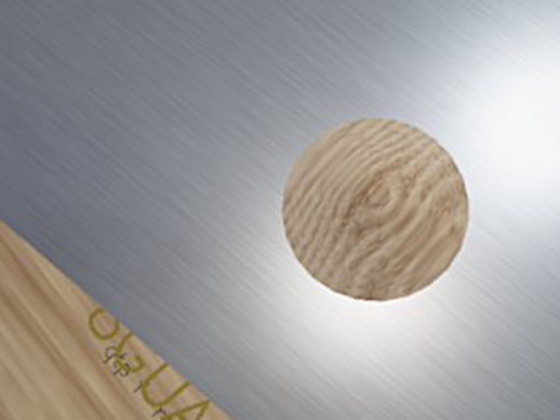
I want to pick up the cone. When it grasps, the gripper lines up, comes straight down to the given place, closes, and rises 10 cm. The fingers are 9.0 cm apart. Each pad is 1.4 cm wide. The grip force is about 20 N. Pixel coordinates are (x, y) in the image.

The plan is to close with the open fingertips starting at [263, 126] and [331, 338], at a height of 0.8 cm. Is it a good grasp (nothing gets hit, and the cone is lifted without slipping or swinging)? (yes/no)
no
